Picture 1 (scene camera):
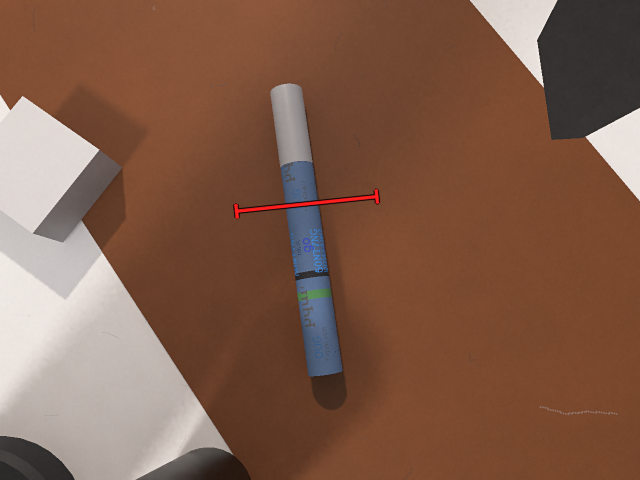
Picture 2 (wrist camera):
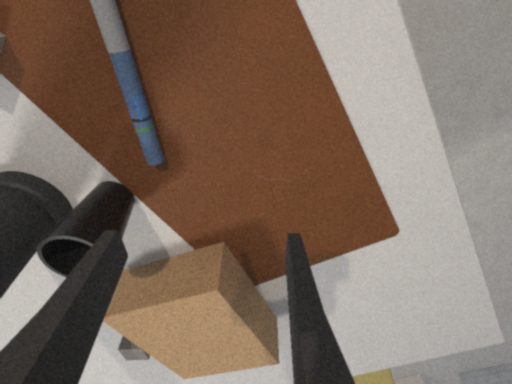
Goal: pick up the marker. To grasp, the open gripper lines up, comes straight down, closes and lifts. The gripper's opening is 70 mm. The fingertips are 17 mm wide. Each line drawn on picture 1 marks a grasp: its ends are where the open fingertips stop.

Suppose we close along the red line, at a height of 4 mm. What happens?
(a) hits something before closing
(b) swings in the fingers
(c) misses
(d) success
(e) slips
d
